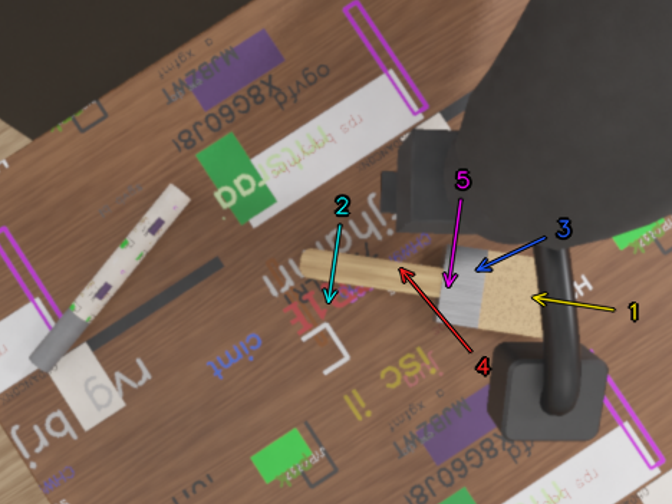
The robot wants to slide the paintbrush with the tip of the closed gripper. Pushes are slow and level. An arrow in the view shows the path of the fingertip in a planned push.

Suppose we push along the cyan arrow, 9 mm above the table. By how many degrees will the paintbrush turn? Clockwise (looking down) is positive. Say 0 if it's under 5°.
-20
